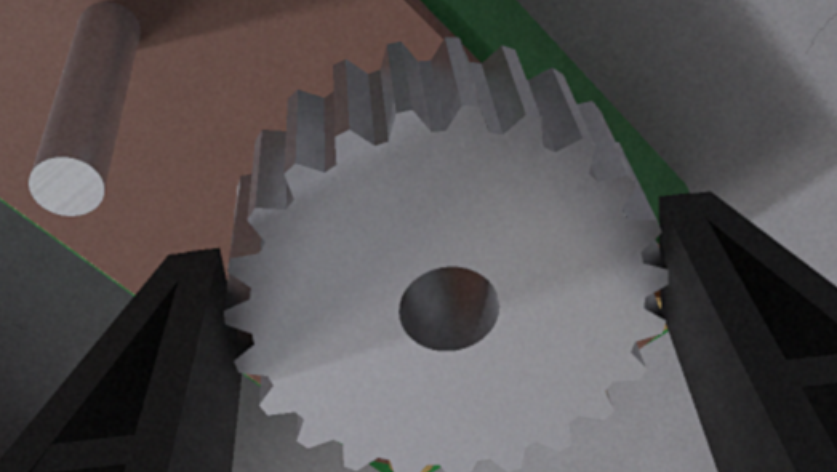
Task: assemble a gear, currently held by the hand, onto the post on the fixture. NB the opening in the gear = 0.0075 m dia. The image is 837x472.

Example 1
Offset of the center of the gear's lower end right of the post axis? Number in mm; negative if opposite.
30.2
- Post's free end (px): (66, 187)
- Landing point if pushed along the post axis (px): (432, 202)
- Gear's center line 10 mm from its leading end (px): (445, 289)
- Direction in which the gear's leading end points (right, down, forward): [-0.07, -0.46, 0.88]

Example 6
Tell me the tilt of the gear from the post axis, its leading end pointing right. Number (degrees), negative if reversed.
1

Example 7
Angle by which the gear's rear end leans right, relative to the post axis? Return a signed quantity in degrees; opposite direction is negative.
-1
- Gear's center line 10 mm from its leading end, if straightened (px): (444, 306)
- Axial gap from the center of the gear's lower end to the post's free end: 2.9 mm
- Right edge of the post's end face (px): (104, 189)

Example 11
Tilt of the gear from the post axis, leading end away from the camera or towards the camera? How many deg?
10° away
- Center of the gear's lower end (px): (434, 224)
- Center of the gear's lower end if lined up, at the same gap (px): (60, 209)
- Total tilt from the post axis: 10°
